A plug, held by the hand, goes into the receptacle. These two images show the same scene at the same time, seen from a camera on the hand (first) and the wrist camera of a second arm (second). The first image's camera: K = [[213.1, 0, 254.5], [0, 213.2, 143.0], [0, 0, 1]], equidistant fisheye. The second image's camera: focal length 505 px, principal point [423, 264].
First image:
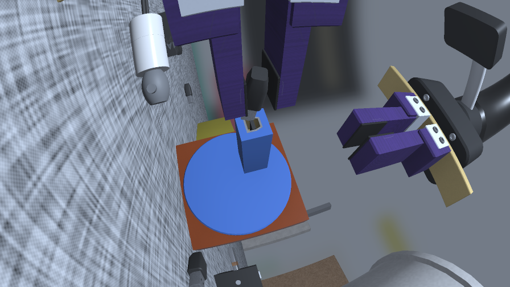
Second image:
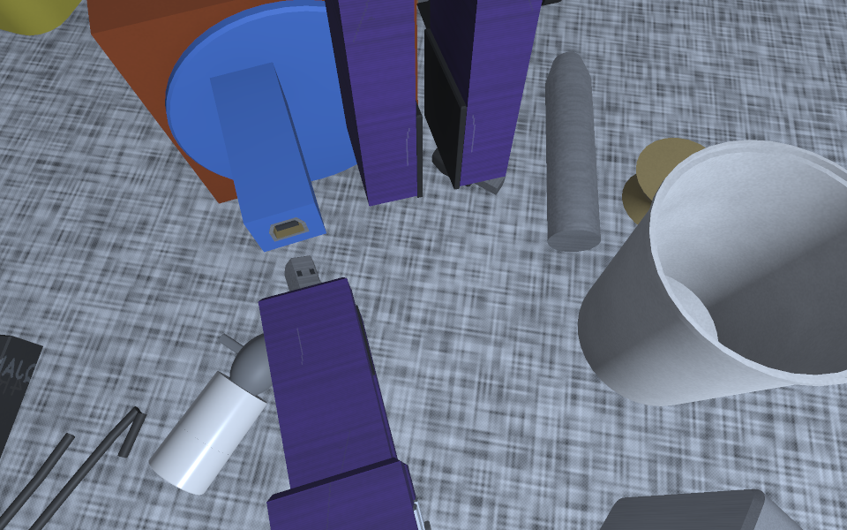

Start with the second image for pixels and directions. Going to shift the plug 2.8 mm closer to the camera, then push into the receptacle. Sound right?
Not yet. Swing the plug's back end 3 degrees left and 9 degrees farther from the camera, pivoting on its tip. Twist it 21 degrees counterclockwise, as seen from its back end. Then make that move, and push it straight in.
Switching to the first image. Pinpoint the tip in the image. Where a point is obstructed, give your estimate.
[248, 114]
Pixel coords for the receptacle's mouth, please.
[252, 123]
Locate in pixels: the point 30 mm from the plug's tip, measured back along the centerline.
[258, 76]
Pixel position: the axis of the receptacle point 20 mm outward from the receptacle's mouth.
[253, 102]
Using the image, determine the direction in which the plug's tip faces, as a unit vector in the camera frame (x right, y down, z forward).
[-0.18, 0.45, 0.88]
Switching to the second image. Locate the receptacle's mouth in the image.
[287, 228]
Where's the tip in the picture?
[299, 264]
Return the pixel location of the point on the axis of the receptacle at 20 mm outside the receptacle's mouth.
[304, 291]
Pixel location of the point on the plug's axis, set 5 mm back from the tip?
[303, 278]
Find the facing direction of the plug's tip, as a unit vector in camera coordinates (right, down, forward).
[-0.38, -0.78, 0.49]
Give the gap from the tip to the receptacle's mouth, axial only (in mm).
10.3 mm
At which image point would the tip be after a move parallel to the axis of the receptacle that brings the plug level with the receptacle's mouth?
[290, 233]
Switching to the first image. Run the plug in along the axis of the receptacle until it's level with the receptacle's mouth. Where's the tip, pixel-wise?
[248, 125]
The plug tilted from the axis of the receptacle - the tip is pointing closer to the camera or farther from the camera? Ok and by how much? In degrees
Farther, 1 degree
